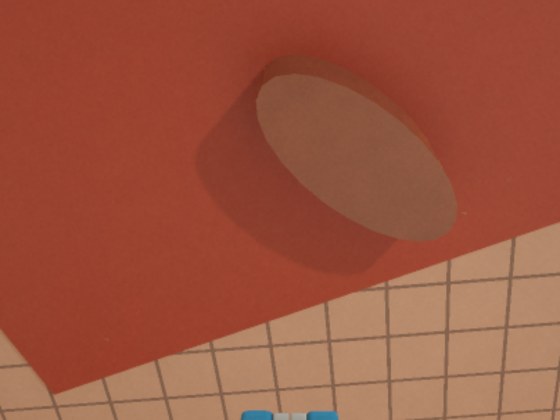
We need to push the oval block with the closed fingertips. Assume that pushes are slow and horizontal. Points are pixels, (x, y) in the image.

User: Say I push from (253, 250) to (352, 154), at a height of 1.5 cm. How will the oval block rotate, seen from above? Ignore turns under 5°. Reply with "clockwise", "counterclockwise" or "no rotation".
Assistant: no rotation
